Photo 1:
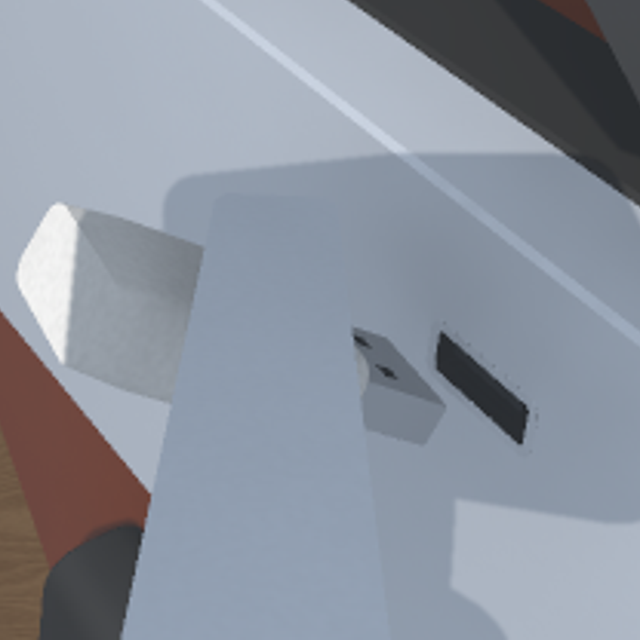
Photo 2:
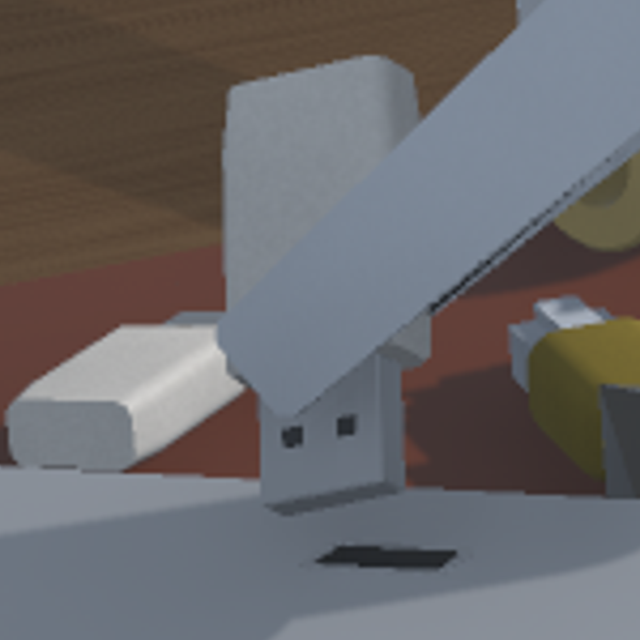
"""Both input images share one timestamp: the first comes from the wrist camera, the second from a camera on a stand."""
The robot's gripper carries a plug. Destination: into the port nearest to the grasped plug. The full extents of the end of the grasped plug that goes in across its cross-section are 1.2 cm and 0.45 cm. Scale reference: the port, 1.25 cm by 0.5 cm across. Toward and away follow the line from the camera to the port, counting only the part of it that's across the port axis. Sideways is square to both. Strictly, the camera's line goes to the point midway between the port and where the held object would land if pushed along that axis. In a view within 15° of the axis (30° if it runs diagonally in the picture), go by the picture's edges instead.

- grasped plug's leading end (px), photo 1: (405, 390)
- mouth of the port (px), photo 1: (480, 387)
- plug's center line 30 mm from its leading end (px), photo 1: (153, 310)
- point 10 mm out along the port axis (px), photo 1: (400, 428)
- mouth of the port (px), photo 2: (387, 557)
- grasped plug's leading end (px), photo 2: (333, 499)
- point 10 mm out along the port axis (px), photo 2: (376, 450)
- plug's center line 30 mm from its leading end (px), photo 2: (324, 180)
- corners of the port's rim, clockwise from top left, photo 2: (311, 564), (339, 544), (463, 551), (436, 571)
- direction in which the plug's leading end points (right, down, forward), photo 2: [0.12, 0.90, -0.41]
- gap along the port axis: 5.6 mm
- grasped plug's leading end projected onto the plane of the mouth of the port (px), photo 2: (339, 559)
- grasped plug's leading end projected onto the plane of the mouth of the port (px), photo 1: (449, 369)

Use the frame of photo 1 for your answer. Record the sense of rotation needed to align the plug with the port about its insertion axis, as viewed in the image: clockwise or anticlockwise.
clockwise

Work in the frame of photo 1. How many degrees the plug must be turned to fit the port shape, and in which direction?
4° clockwise

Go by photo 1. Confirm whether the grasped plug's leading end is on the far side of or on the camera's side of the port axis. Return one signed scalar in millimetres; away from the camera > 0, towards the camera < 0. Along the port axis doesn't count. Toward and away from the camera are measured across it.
3.4

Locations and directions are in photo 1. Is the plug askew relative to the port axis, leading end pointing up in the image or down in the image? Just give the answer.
down

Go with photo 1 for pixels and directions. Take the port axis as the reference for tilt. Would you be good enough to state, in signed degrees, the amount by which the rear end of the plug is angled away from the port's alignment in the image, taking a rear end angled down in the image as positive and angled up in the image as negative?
-30°

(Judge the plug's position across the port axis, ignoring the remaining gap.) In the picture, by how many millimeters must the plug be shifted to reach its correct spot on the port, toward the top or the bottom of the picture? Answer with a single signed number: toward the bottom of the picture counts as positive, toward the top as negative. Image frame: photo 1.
+2.8 mm

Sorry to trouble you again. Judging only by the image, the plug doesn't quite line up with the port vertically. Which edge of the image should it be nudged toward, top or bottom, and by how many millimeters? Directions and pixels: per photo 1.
Bottom, 2.8 mm

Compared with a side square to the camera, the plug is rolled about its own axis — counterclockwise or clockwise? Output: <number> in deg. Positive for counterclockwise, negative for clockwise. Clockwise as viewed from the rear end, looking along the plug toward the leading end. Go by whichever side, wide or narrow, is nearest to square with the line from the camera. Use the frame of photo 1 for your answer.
-22
